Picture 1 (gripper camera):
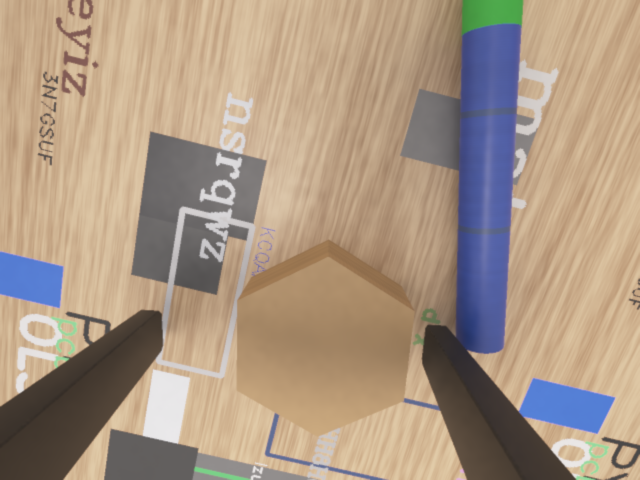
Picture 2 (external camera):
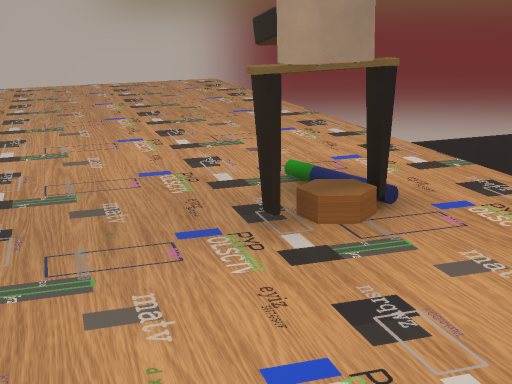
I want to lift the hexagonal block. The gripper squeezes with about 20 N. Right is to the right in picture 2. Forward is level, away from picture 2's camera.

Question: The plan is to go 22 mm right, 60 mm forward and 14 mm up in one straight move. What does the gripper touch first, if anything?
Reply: The marker
